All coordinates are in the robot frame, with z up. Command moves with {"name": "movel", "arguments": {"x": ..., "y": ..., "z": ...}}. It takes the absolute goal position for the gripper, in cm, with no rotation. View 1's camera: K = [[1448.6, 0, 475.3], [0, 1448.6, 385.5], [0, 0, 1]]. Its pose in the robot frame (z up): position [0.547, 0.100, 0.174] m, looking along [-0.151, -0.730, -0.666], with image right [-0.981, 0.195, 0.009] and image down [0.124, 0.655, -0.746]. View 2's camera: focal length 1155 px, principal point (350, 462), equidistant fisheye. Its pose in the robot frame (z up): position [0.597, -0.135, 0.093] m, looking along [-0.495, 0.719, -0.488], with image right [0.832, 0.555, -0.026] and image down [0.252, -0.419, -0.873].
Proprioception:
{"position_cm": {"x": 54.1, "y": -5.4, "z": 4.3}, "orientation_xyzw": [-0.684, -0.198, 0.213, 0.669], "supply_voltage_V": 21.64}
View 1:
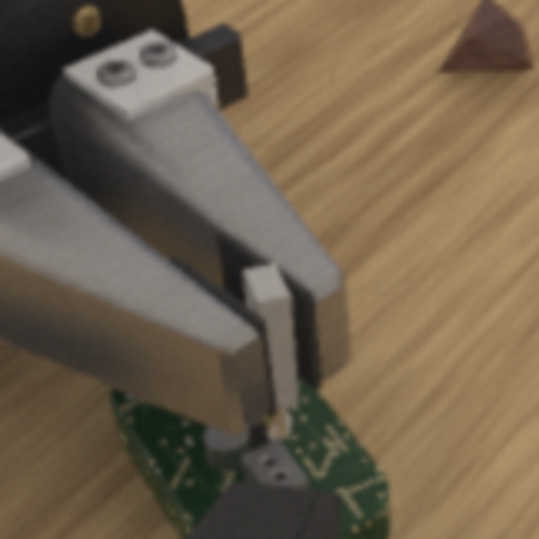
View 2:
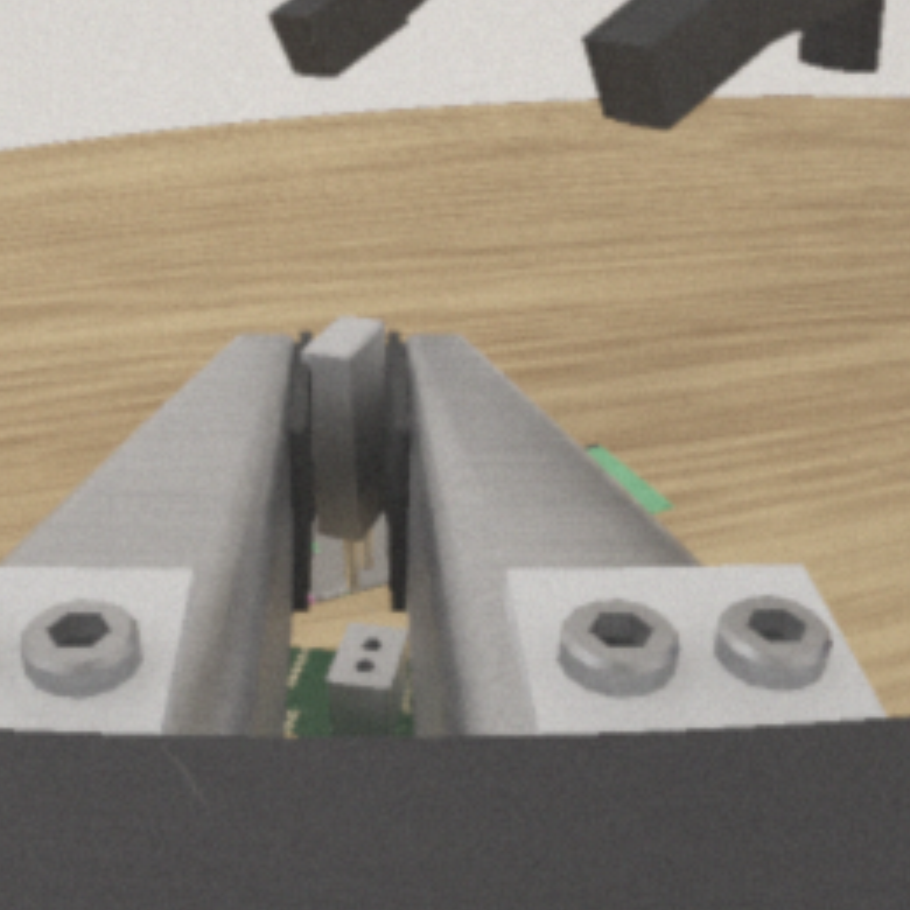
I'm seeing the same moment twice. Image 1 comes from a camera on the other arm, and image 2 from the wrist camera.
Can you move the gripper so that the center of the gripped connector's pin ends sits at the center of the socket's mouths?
{"name": "movel", "arguments": {"x": 54.2, "y": -5.5, "z": 3.4}}
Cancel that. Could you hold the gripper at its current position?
{"name": "movel", "arguments": {"x": 54.1, "y": -5.4, "z": 4.3}}
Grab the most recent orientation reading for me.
[-0.684, -0.198, 0.213, 0.669]
